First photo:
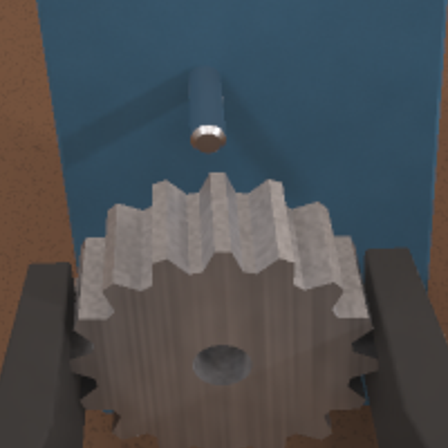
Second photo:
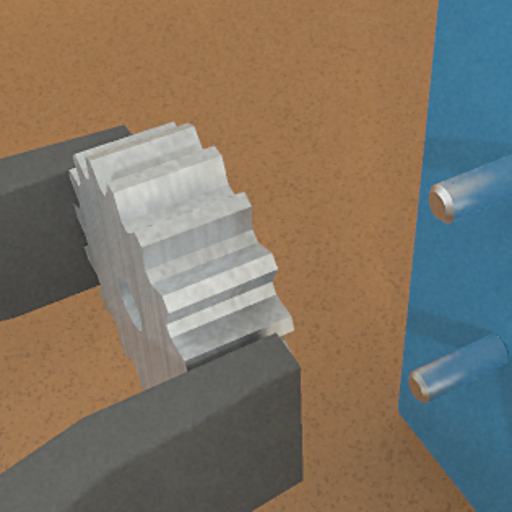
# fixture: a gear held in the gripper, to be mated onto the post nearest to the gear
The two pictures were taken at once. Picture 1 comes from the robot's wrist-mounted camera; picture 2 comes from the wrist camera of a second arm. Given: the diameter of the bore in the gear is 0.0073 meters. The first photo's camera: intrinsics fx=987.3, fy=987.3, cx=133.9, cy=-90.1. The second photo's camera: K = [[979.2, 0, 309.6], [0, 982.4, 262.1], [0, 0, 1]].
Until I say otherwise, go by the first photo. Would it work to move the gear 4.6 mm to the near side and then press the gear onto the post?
Not yet. That move goes the wrong way. Shift the gear 4.6 mm to the far side. Then guide it straight on.
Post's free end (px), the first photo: [208, 143]
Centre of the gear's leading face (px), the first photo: [216, 281]
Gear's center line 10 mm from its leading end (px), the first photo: [220, 344]
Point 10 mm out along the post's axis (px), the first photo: [211, 185]
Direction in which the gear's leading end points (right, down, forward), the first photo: [0.02, -0.46, 0.89]
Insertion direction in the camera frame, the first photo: [0.02, -0.46, 0.89]
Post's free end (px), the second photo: [437, 206]
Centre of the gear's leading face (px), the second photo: [224, 265]
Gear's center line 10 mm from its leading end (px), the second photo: [152, 294]
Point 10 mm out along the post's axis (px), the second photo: [378, 229]
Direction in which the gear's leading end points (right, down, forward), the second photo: [0.87, -0.35, 0.35]
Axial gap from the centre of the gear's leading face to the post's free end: 33.4 mm
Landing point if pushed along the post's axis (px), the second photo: [440, 181]
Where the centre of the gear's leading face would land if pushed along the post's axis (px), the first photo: [206, 121]
